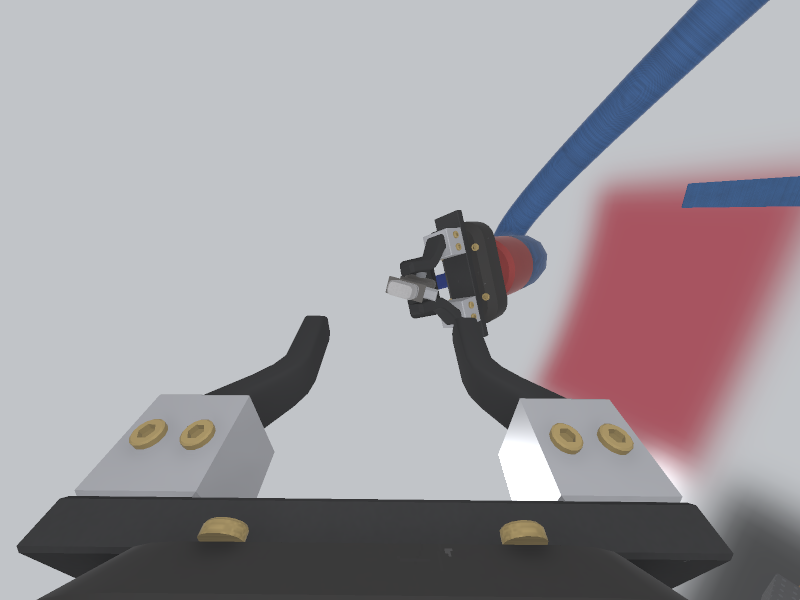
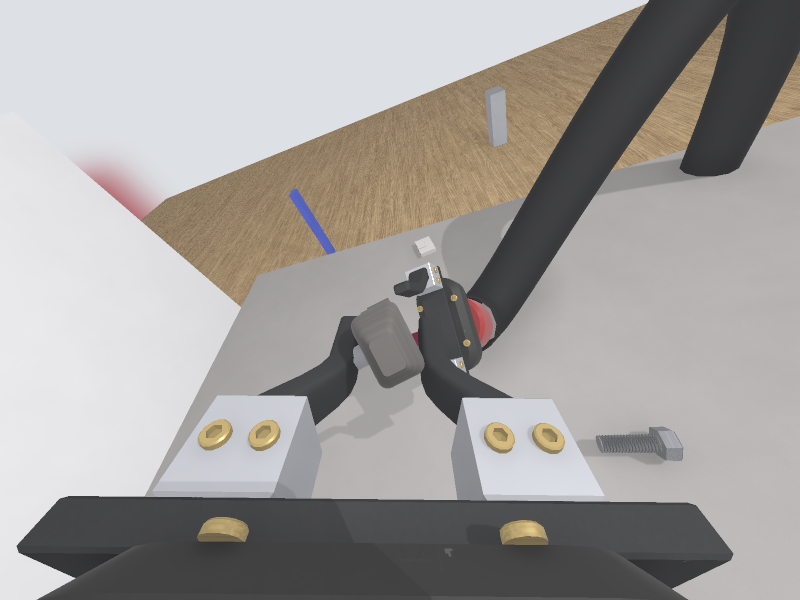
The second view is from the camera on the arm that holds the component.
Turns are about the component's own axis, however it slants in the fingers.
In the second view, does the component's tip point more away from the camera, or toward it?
Away

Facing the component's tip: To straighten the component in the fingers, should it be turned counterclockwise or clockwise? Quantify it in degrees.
Counterclockwise, 27.4°

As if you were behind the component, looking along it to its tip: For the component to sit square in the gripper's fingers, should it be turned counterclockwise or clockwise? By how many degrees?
Clockwise, 27.4°

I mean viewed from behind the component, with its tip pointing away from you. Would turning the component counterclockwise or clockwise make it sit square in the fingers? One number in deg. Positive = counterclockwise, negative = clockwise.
-27.4

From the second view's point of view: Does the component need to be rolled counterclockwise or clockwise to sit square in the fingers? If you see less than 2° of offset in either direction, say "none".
Clockwise

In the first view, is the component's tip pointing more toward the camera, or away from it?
Toward
